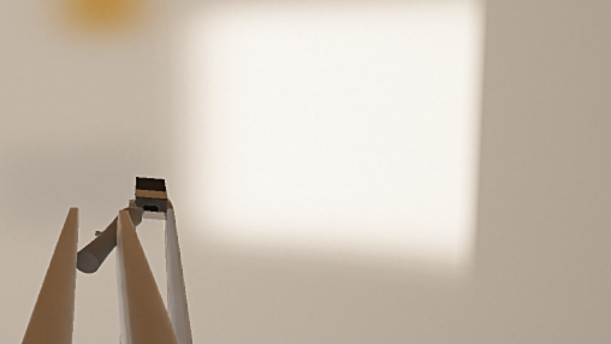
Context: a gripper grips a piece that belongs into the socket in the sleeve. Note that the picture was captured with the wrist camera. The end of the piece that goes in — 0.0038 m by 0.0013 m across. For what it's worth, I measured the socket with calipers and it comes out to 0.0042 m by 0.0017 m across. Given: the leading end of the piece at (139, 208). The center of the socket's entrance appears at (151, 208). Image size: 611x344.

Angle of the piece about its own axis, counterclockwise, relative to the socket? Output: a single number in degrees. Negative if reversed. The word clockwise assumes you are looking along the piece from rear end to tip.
-2.3

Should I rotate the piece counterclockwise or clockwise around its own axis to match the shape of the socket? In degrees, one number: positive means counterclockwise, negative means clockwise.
+2.3

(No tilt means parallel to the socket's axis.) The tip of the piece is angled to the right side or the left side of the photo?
It is angled to the right side.

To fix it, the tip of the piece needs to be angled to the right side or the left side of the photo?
It needs to be angled to the left side.

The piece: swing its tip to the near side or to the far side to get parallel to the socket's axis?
Far side

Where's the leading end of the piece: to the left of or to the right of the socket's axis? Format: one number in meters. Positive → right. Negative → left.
-0.0031

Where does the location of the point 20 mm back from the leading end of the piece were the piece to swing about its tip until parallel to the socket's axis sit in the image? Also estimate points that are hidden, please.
(139, 231)

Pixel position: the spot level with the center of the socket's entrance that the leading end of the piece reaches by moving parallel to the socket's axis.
(139, 207)
